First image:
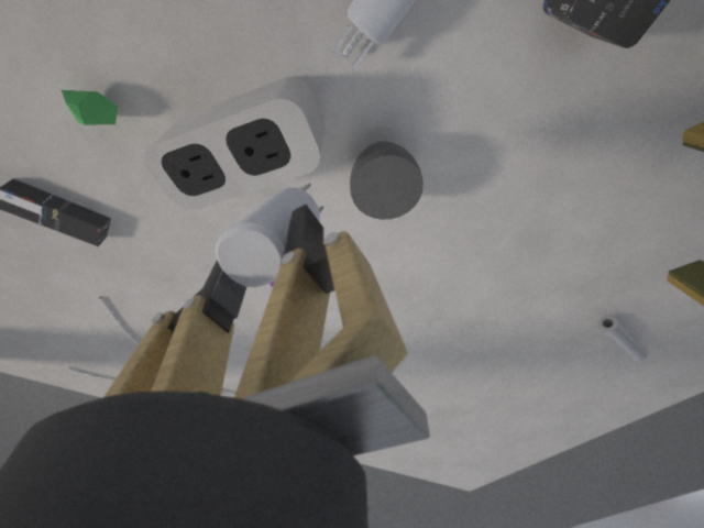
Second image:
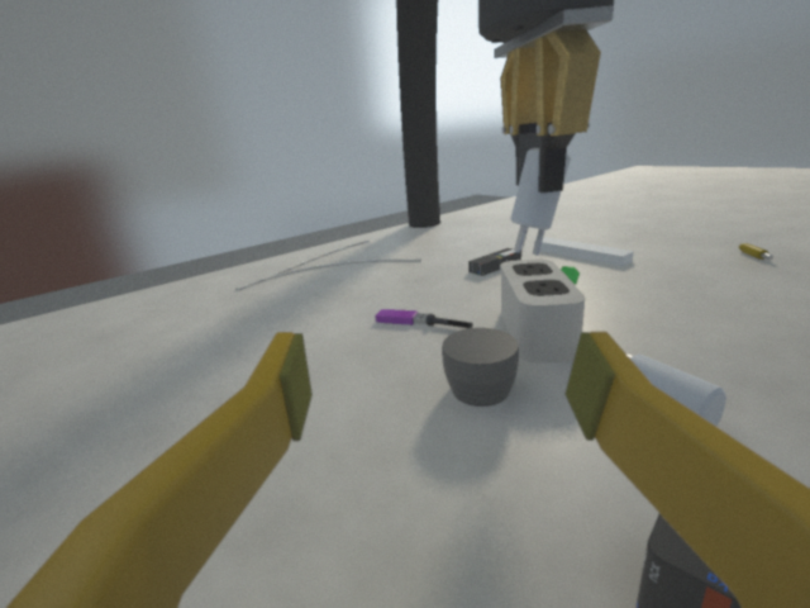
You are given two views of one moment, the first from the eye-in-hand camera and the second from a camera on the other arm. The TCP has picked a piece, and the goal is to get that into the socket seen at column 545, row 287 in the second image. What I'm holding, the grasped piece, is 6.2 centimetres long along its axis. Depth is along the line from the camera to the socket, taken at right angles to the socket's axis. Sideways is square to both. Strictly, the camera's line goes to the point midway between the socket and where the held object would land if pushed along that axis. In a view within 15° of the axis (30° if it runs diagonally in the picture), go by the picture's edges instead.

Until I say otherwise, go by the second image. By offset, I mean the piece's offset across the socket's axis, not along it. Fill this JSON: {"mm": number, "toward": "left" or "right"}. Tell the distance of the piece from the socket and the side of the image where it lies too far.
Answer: {"mm": 15.6, "toward": "left"}
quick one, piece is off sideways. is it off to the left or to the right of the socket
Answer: to the left
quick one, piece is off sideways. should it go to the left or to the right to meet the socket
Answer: to the right
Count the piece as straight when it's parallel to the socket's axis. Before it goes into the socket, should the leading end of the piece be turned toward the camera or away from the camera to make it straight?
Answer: away
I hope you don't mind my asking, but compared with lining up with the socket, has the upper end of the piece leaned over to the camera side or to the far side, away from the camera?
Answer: Far side
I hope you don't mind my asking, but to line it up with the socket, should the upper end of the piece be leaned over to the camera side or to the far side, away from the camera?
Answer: Camera side
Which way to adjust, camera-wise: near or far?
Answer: Far.
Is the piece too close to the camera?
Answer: Yes.
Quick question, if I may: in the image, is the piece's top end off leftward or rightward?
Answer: It is off 14° rightward.
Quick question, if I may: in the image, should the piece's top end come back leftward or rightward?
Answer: It should come back 14° leftward.
